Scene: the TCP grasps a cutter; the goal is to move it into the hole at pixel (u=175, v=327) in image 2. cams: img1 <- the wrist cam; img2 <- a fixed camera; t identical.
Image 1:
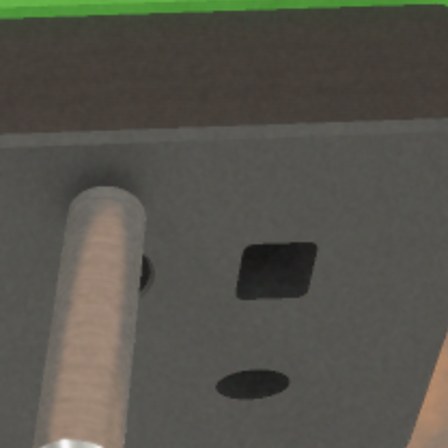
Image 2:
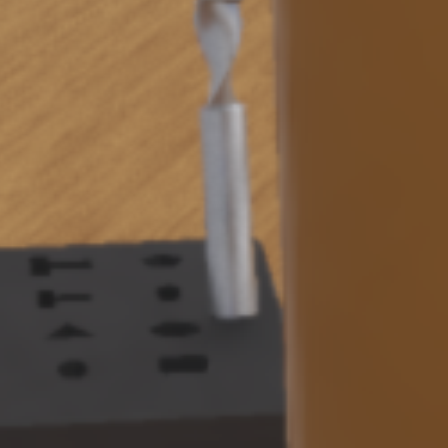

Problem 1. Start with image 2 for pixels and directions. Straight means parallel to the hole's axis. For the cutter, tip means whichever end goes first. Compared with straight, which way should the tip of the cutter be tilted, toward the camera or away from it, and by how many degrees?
Away from the camera, 10.9°
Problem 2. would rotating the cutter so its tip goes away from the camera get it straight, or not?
yes
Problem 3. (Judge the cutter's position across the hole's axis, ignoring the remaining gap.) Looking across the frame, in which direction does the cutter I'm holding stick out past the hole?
To the right.
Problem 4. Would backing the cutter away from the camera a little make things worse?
Yes
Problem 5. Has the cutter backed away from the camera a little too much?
Yes
